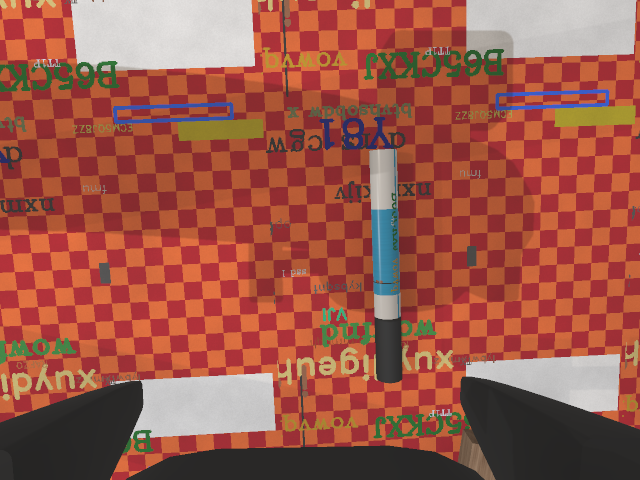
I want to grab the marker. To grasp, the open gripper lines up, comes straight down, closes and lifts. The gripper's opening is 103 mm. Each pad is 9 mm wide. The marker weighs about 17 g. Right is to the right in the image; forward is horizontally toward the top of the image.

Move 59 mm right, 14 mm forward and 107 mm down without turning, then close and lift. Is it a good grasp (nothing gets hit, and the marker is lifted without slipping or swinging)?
No.

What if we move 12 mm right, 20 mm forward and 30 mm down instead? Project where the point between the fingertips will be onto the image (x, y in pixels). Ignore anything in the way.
(333, 305)

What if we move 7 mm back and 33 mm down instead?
(303, 370)

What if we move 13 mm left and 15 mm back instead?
(265, 436)
